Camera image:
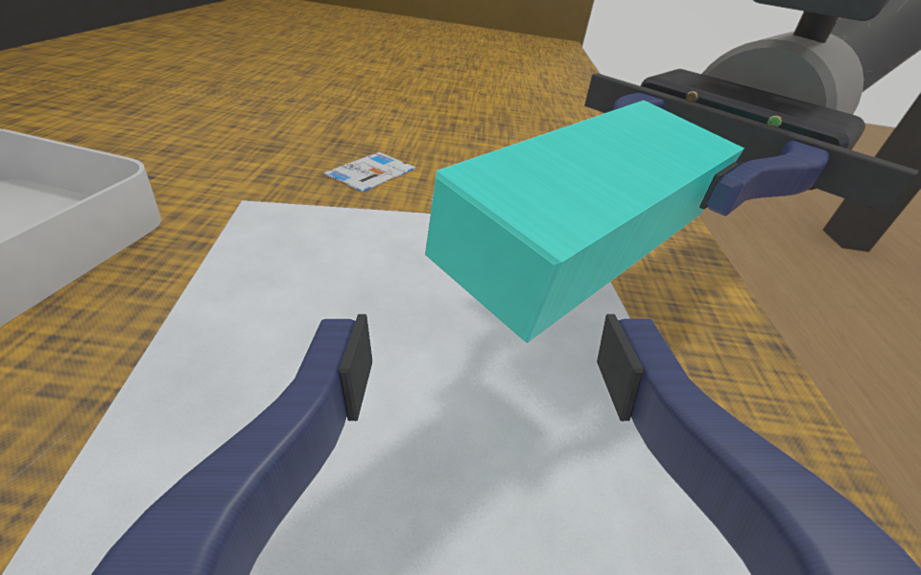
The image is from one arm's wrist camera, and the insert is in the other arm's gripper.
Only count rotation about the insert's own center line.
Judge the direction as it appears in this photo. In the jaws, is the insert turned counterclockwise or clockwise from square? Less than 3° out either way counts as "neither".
Clockwise

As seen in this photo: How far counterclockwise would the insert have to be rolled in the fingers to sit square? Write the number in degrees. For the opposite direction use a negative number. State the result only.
7

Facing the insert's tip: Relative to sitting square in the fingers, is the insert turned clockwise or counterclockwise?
Clockwise
